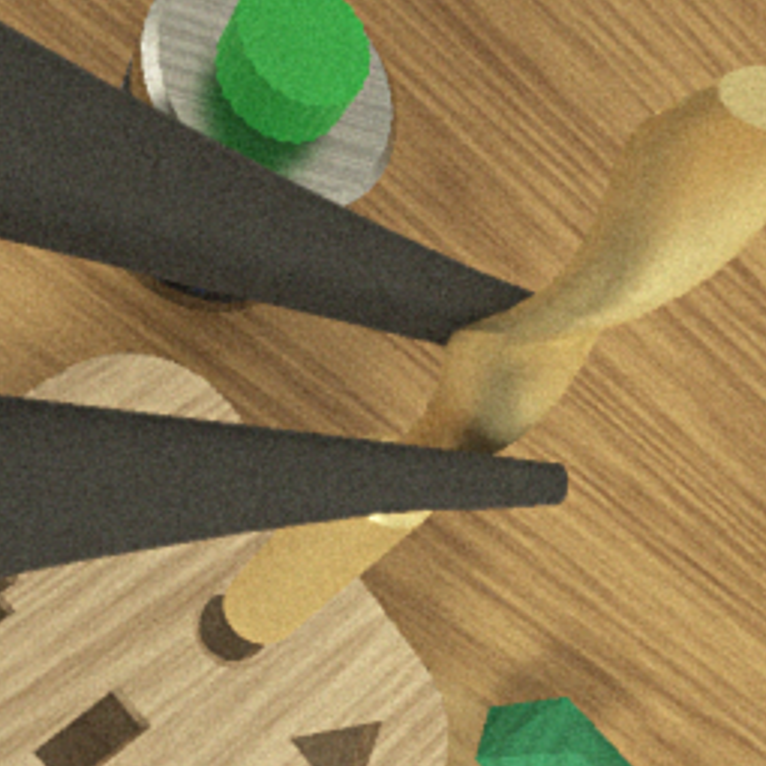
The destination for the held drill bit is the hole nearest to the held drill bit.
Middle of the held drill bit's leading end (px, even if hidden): (259, 608)
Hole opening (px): (237, 624)
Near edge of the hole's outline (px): (203, 636)
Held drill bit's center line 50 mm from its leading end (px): (410, 462)
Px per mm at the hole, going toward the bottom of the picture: 6.4
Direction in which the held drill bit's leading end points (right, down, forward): [-0.47, 0.31, 0.83]
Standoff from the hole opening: 20 mm
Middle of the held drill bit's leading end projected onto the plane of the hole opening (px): (219, 623)

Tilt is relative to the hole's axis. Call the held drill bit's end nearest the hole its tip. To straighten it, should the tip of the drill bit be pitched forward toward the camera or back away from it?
The tip should be pitched back away from the camera.

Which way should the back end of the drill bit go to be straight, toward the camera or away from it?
Toward the camera, by 4°.

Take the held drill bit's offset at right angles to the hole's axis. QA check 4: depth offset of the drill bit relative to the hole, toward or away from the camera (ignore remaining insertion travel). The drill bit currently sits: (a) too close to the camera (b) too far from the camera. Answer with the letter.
a

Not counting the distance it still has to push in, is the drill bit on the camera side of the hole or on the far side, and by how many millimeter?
On the camera side, 3 mm.

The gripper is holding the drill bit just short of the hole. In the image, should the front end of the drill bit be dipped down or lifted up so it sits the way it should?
up
